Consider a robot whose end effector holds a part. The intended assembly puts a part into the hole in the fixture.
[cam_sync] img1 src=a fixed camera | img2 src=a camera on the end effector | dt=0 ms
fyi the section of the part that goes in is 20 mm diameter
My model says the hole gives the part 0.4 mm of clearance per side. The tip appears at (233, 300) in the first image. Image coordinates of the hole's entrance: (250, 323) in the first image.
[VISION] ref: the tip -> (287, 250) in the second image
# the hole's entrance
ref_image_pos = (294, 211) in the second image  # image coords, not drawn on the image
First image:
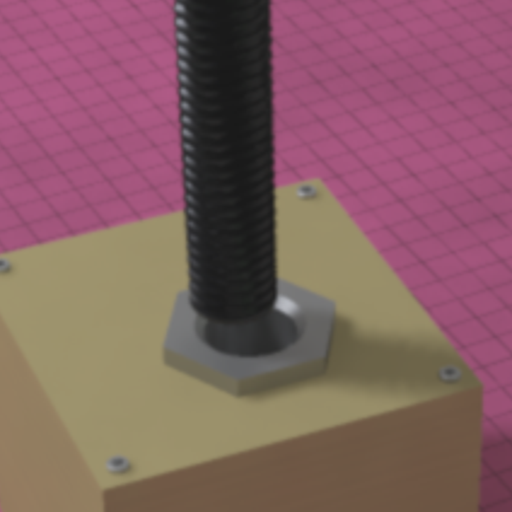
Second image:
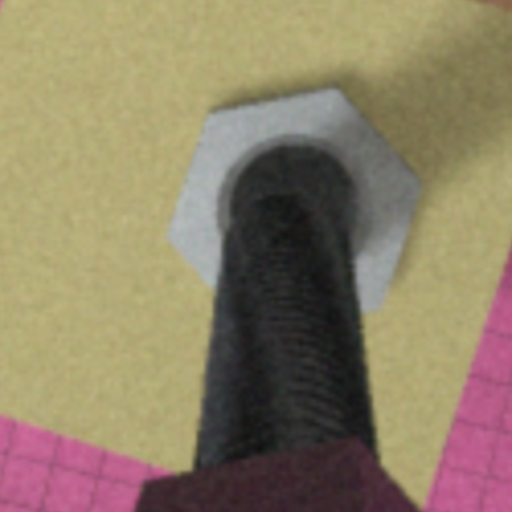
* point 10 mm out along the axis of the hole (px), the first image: (249, 286)
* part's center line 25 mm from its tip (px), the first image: (229, 203)
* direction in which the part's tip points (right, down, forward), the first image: [-0.01, 0.76, 0.65]
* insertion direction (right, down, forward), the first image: [-0.01, 0.76, 0.65]
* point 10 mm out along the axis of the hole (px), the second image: (294, 232)
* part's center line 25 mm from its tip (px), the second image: (287, 313)
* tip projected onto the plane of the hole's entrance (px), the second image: (287, 234)
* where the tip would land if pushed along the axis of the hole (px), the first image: (234, 327)

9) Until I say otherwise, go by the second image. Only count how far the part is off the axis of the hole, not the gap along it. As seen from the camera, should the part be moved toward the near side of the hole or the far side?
near

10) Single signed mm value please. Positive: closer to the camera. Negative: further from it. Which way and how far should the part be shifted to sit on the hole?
3.5

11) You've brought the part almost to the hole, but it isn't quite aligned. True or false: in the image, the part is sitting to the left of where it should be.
True

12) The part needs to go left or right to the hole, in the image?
Right
